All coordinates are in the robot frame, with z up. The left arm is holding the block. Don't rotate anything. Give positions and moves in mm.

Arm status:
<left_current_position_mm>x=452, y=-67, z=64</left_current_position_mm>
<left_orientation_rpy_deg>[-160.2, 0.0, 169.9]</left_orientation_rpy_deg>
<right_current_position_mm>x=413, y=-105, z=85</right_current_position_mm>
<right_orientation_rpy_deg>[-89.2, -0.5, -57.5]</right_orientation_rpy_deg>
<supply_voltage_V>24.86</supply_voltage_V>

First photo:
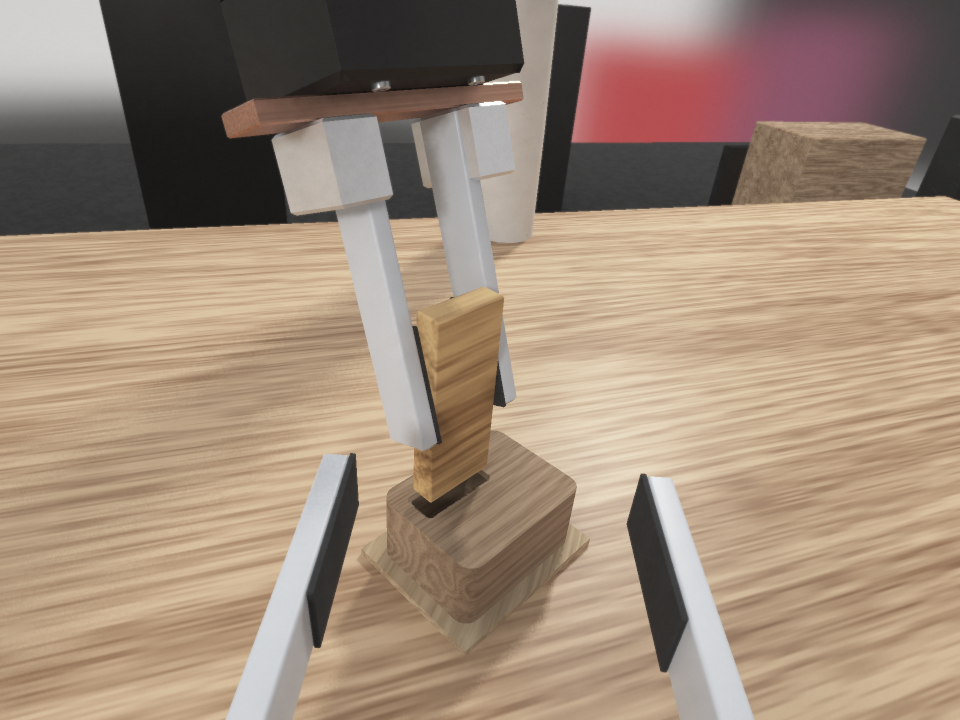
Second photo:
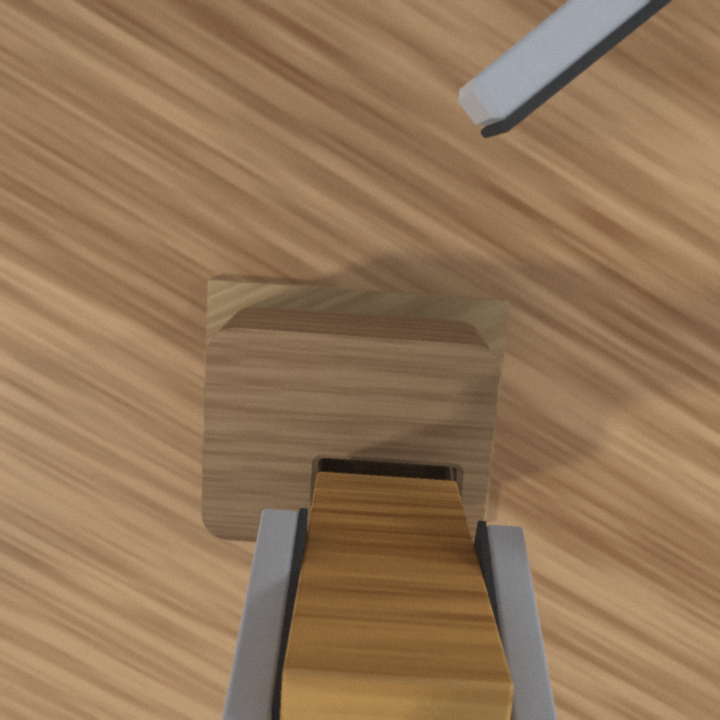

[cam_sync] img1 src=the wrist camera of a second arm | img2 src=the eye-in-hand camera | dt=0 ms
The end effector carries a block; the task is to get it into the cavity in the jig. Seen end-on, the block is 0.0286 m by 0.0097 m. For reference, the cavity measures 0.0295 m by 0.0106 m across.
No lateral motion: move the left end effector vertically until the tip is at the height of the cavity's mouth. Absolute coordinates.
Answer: x=452, y=-67, z=59
